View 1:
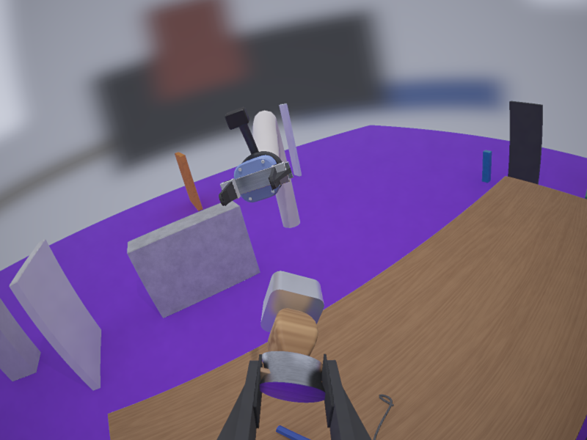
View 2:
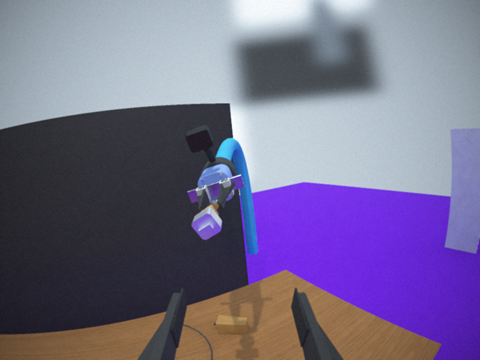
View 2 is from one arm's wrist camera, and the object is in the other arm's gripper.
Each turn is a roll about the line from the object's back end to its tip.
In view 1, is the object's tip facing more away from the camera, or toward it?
Away
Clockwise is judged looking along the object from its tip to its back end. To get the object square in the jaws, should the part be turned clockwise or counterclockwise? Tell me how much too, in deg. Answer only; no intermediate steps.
Clockwise, 16.9°
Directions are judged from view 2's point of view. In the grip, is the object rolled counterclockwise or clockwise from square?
Counterclockwise
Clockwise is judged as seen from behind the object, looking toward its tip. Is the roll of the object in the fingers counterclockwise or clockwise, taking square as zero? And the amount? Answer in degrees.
Clockwise, 16.9°
